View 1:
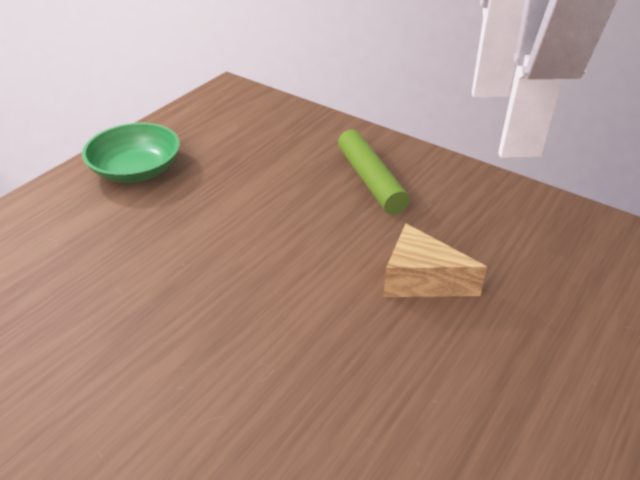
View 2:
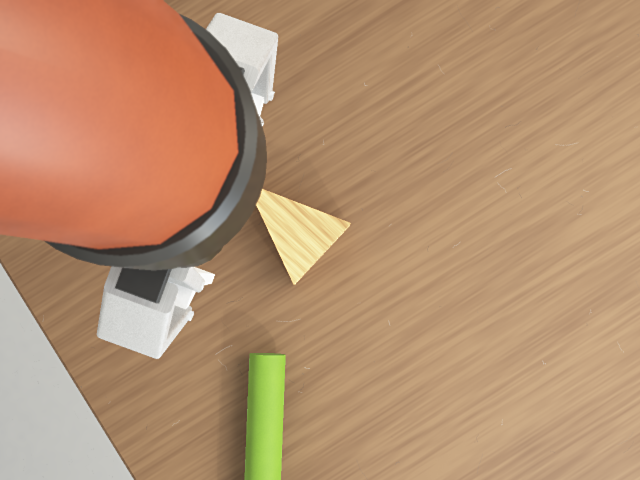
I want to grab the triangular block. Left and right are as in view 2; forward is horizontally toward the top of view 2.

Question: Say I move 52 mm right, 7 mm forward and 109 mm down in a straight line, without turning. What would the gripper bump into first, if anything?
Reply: The triangular block
